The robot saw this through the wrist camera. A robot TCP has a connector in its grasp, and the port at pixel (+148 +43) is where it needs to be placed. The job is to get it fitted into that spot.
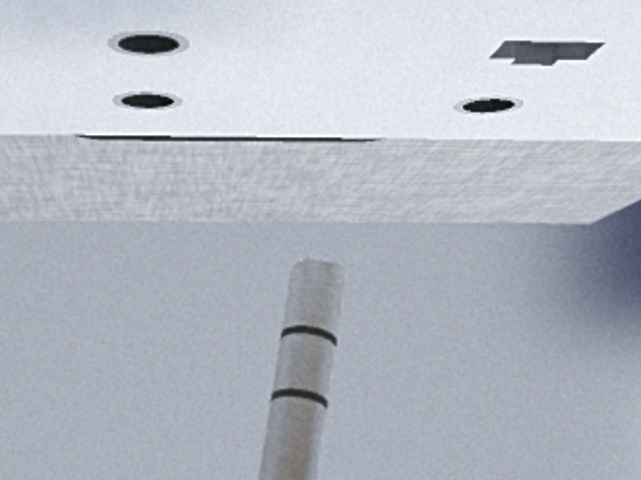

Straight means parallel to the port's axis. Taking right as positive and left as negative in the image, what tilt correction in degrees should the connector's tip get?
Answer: -9°

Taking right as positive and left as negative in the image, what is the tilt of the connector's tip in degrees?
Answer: 9°

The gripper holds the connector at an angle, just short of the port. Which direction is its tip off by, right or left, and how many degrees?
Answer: Right, 9 degrees

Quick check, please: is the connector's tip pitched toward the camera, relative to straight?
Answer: No

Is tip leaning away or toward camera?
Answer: away

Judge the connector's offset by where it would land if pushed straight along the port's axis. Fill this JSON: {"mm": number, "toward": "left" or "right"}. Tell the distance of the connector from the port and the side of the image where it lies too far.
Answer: {"mm": 19, "toward": "right"}

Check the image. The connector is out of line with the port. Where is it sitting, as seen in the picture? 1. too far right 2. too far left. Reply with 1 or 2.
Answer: 1

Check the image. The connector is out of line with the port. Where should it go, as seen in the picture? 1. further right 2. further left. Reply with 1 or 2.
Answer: 2
